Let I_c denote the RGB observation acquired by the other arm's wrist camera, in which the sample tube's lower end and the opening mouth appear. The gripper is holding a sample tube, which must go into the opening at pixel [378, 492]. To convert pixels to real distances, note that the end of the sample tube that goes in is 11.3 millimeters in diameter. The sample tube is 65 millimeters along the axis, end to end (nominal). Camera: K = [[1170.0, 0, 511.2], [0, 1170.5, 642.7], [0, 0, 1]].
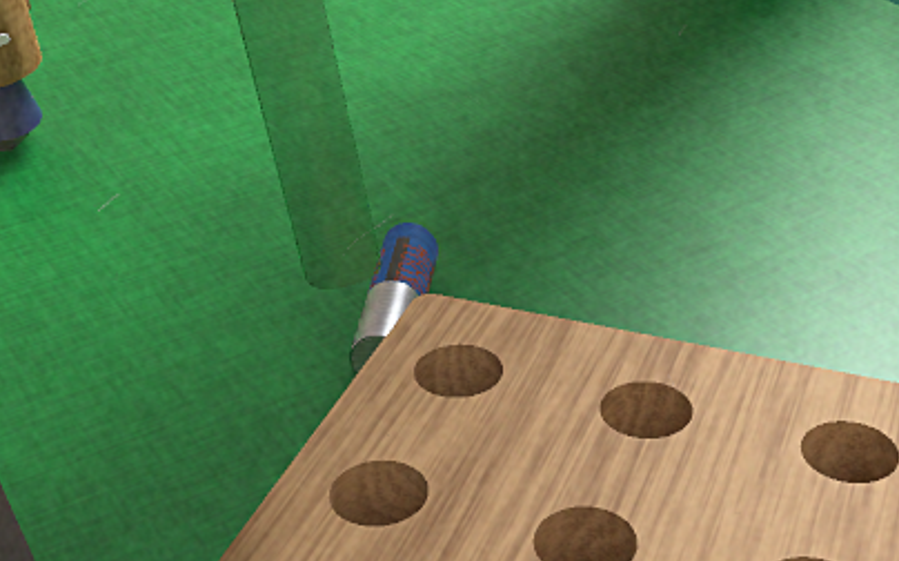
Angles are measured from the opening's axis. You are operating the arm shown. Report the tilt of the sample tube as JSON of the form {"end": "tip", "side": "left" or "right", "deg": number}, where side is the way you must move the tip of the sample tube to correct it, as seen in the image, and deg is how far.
{"end": "tip", "side": "left", "deg": 6}
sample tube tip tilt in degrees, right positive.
6
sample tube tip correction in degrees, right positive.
-6
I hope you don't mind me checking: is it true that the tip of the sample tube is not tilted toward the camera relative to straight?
No
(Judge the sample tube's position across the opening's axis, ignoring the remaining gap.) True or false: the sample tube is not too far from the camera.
False
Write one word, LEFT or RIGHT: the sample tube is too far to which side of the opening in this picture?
LEFT
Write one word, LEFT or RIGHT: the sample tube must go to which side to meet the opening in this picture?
RIGHT
